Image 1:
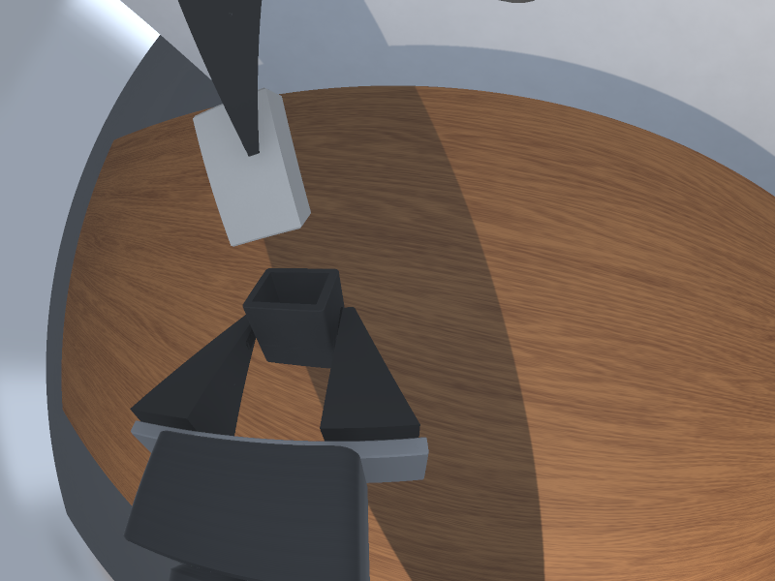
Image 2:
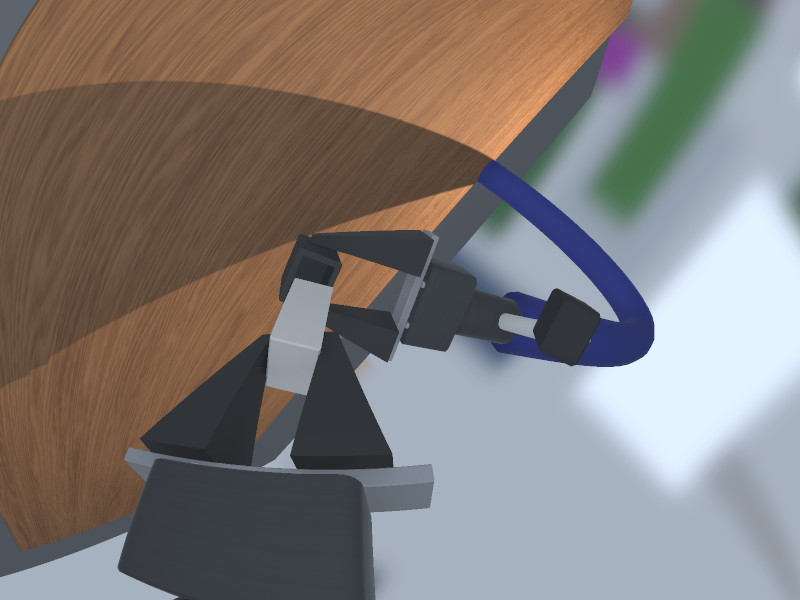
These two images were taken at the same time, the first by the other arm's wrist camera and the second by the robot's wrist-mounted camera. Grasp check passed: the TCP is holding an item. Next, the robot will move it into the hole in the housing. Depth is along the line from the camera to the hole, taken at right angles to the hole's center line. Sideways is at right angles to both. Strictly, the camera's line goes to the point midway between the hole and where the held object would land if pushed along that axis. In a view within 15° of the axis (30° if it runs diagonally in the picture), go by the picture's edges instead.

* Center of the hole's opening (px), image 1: [291, 286]
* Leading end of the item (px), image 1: [272, 229]
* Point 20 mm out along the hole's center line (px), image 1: [281, 249]
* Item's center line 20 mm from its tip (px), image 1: [259, 184]
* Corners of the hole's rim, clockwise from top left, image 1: [270, 272], [329, 273], [316, 304], [251, 301]
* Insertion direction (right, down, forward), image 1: [0.04, 0.79, 0.61]
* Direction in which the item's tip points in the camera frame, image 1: [0.19, 0.86, 0.47]
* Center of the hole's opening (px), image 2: [309, 282]
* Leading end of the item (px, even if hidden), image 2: [309, 304]
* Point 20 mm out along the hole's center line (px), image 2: [310, 295]
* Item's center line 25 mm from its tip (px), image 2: [301, 329]
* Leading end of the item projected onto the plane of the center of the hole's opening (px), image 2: [307, 285]
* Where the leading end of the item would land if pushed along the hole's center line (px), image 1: [287, 286]

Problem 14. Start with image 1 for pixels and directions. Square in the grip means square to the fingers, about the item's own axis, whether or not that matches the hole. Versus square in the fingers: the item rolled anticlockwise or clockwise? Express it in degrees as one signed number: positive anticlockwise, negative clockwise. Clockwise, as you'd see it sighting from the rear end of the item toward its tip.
-20

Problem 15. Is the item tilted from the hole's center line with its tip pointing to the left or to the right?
Right

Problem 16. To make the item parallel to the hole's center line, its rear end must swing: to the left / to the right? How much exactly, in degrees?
4 degrees right

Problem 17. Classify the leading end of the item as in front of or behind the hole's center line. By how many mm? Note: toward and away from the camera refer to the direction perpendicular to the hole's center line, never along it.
1.5 mm behind

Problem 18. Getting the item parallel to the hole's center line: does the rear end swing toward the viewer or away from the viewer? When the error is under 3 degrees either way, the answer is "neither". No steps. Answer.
Toward

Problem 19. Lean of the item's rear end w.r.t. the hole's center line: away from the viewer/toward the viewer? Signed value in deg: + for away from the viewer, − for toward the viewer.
12

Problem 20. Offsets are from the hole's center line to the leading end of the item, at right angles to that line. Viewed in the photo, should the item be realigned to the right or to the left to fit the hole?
Right

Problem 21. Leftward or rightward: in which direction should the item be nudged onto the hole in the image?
Rightward

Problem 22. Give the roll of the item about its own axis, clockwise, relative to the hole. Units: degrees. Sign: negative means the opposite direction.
-11

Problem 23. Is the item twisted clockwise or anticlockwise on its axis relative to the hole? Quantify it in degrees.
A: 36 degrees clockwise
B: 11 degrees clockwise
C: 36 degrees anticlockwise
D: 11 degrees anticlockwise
D
